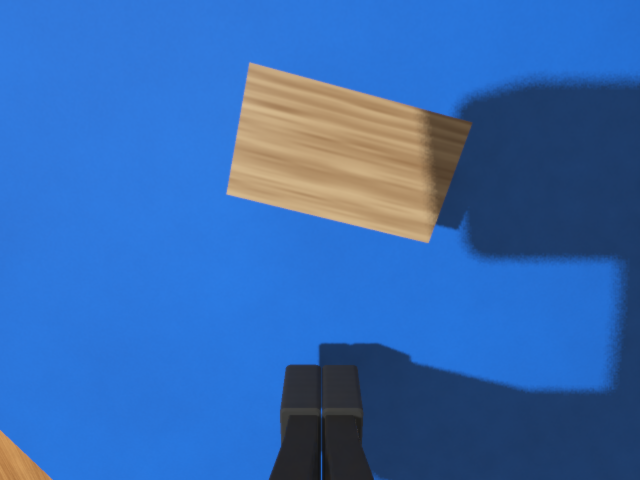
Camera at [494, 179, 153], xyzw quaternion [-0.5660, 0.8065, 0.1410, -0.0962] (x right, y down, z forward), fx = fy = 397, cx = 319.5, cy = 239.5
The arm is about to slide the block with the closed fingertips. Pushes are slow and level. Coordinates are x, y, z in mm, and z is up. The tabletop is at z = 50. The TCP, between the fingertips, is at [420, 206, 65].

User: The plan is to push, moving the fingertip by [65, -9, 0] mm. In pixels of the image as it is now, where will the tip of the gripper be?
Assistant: [260, 168]

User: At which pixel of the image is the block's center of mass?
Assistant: [342, 151]

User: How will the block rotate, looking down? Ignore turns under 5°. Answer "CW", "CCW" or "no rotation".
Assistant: CW
